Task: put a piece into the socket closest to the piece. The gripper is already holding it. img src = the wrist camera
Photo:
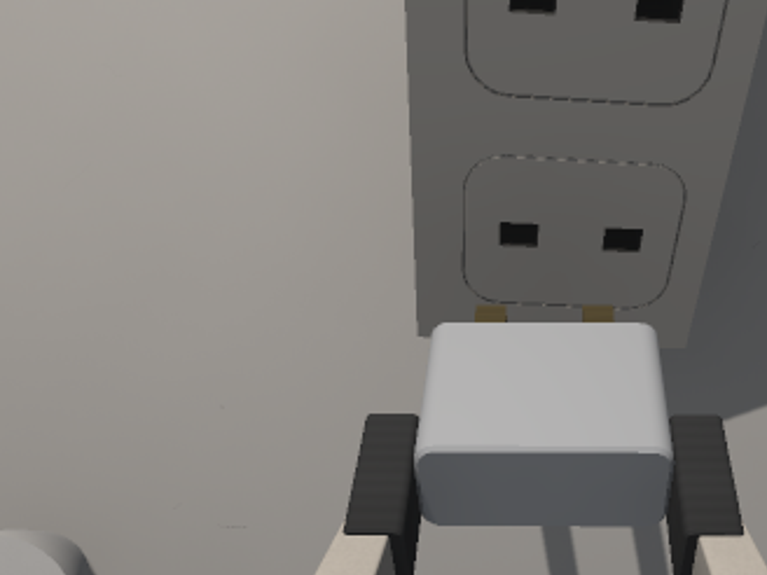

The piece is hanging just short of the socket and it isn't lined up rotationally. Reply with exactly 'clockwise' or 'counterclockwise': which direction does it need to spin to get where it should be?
clockwise

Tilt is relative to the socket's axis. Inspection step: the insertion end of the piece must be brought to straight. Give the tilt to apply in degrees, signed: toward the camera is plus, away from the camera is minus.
3°

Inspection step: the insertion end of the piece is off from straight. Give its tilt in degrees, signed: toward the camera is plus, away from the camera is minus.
-3°

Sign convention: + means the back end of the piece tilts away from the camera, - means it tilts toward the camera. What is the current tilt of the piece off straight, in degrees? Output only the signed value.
-3

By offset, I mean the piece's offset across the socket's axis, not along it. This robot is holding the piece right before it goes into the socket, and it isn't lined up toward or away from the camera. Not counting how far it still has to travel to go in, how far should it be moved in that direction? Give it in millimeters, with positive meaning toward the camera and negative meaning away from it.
+8.3 mm

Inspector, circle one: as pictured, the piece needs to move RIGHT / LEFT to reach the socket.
Right

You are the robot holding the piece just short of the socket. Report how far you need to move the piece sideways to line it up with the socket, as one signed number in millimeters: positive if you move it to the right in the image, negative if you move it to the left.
+6.2 mm
